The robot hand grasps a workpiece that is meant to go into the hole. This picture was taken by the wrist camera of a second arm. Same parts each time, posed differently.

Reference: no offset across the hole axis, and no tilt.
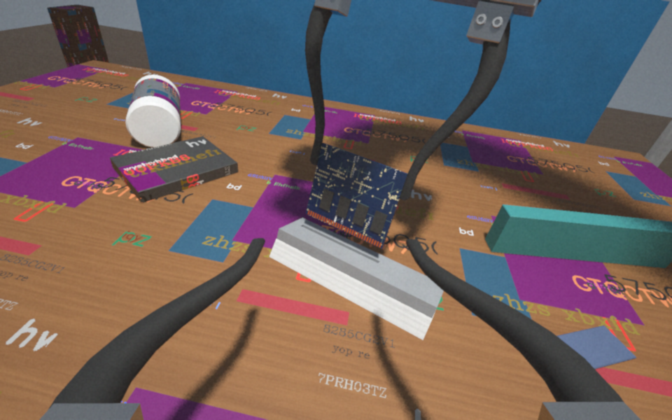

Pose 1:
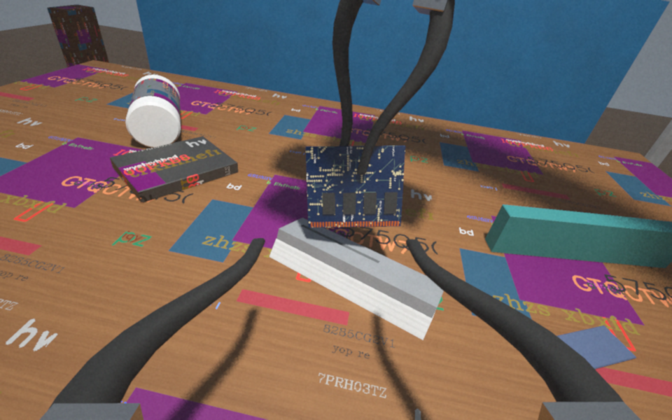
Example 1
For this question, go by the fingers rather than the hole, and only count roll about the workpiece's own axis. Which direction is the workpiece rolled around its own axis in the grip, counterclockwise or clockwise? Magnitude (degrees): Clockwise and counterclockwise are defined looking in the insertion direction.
counterclockwise, 28.9°
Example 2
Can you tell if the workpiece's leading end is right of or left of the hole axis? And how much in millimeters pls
right, 7.6 mm

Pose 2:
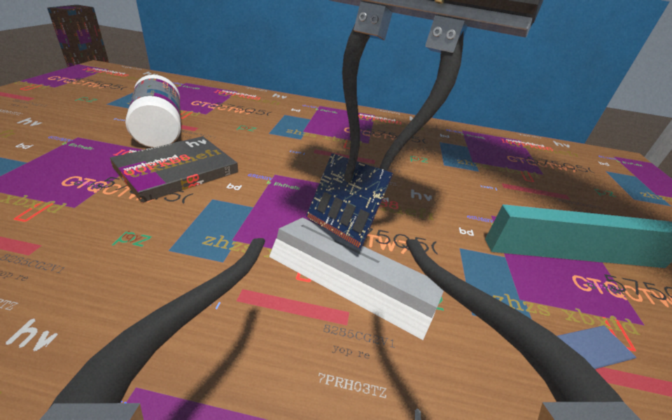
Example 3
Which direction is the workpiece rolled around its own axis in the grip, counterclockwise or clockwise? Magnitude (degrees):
clockwise, 24.4°
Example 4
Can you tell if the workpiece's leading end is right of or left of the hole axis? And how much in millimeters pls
left, 7.8 mm

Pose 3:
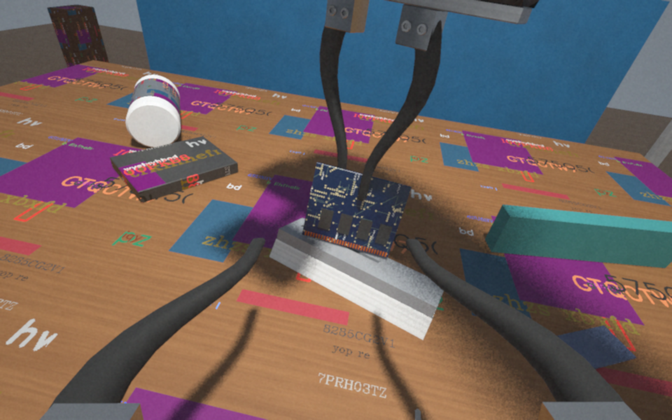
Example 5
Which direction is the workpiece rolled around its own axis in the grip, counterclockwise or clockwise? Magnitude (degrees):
counterclockwise, 26.3°
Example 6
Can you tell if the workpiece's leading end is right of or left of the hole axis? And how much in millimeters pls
right, 4.7 mm

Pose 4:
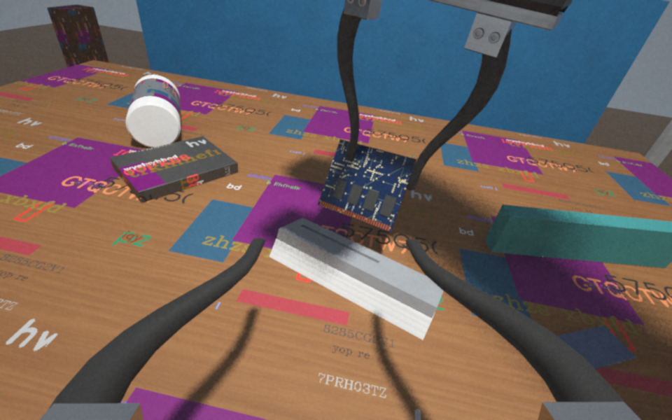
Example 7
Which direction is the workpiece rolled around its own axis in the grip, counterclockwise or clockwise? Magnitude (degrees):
clockwise, 2.8°
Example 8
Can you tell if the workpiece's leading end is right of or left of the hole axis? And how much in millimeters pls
right, 4.5 mm

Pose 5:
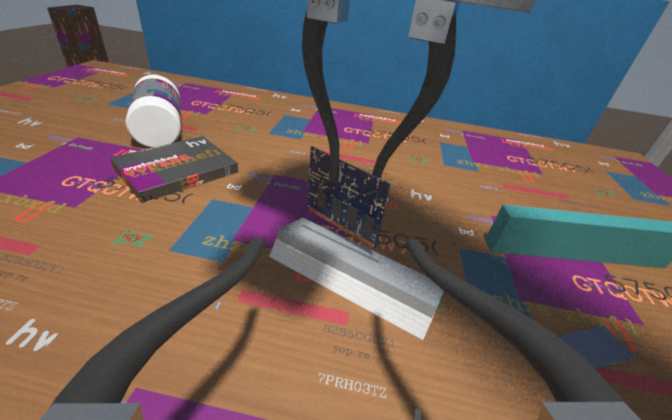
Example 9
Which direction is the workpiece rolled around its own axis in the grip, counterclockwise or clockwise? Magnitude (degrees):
clockwise, 12.9°
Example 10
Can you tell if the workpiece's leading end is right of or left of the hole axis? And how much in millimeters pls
left, 2.5 mm

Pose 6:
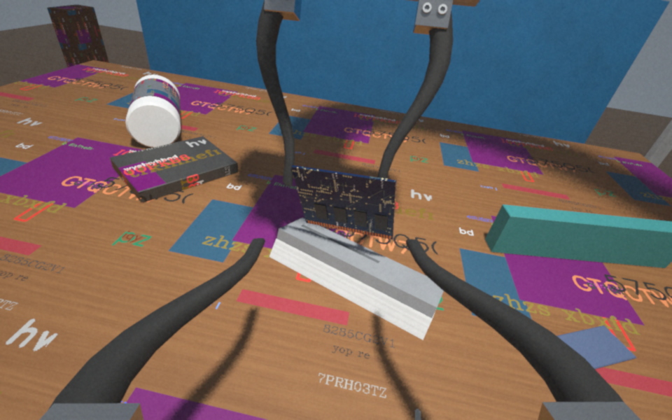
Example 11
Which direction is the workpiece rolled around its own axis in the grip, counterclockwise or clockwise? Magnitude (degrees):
clockwise, 7.1°
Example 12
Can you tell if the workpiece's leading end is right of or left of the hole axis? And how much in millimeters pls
right, 4.0 mm

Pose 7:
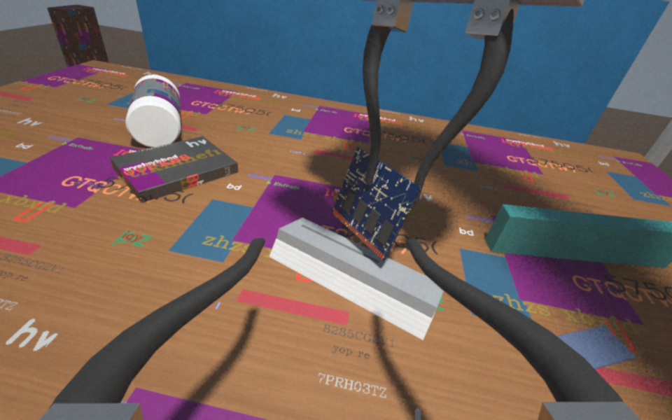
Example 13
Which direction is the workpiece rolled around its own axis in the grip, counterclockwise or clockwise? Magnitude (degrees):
clockwise, 10.3°
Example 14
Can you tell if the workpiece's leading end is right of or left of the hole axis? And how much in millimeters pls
right, 10.4 mm
